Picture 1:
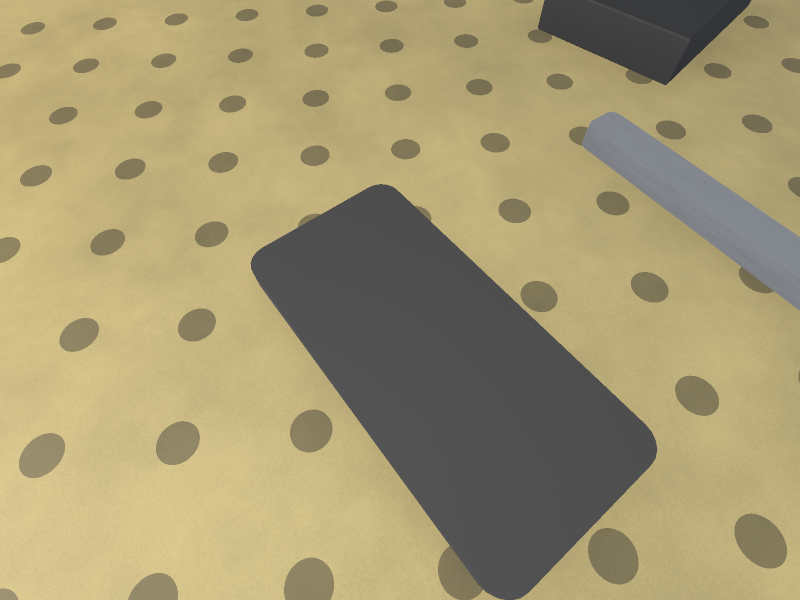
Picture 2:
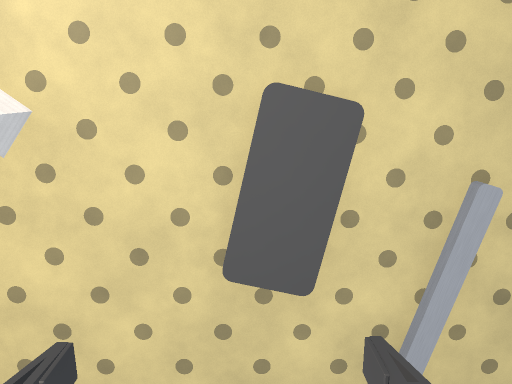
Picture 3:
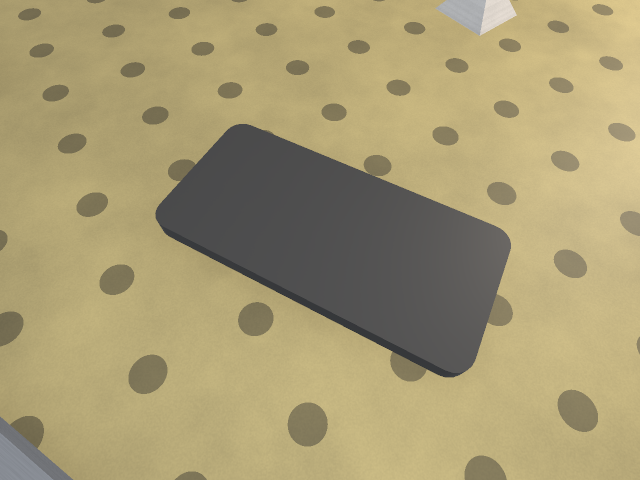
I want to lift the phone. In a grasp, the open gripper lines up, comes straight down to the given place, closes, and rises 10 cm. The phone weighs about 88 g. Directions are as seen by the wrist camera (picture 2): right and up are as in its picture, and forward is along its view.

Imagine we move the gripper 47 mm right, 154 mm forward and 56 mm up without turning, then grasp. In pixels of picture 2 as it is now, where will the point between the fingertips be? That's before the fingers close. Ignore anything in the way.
(300, 195)

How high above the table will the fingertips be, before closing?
5 mm

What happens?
It's held firmly, and lifts cleanly.

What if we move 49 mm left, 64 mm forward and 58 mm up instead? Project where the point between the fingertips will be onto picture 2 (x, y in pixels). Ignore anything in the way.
(139, 193)

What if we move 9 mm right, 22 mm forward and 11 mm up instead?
(247, 307)

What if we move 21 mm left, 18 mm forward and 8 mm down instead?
(171, 358)

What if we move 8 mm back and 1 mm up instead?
(218, 363)

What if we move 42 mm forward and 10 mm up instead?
(229, 295)

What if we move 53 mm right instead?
(370, 357)
